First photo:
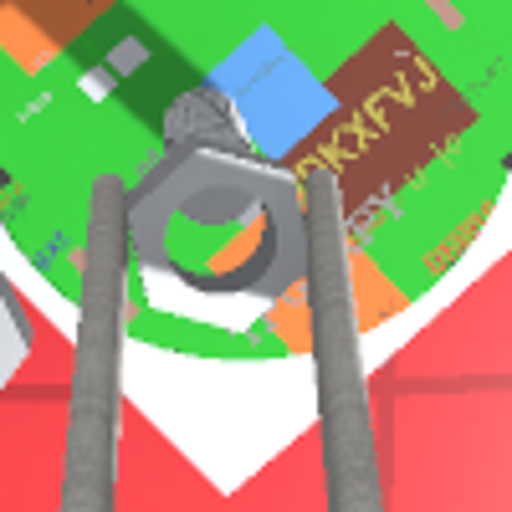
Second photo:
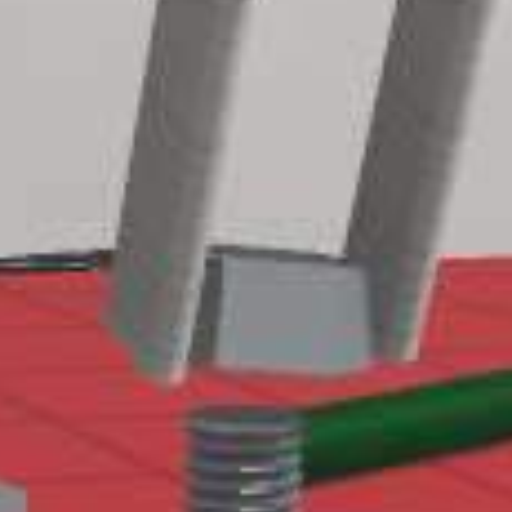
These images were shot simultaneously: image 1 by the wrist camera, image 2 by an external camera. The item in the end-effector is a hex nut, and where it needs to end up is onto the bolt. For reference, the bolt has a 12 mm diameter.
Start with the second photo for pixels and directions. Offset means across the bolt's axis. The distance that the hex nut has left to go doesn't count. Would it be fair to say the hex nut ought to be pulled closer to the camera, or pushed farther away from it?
pushed
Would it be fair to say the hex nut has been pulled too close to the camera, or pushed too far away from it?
pulled
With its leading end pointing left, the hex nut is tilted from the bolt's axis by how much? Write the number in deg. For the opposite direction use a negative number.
4
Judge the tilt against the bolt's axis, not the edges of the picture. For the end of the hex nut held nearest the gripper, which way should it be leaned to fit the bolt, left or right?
left
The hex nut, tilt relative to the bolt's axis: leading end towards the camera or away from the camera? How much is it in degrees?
4 degrees towards
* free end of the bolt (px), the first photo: (212,180)
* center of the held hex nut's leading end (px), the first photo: (210,222)
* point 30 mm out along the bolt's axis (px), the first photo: (223,238)
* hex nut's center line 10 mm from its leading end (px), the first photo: (221,240)
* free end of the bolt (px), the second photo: (244,414)
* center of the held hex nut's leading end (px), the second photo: (259,361)
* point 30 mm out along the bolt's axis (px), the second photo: (254,105)
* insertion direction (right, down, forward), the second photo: [-0.04, 0.98, 0.18]
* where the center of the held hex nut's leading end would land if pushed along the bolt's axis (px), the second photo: (257,422)
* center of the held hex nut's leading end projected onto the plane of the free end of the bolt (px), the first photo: (208,211)
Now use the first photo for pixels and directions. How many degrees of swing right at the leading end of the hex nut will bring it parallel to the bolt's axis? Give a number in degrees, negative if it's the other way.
5
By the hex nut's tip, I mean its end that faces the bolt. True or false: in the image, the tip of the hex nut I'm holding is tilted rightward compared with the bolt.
False
